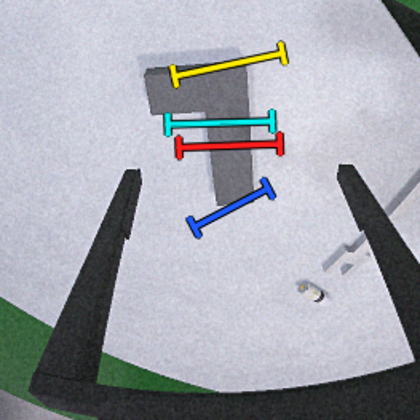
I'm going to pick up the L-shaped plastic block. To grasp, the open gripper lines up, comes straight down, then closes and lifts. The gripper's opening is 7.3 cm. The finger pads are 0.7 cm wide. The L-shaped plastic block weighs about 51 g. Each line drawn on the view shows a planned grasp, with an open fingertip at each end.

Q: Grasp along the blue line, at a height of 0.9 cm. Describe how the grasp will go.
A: A finger catches its edge, and pushes it aside.
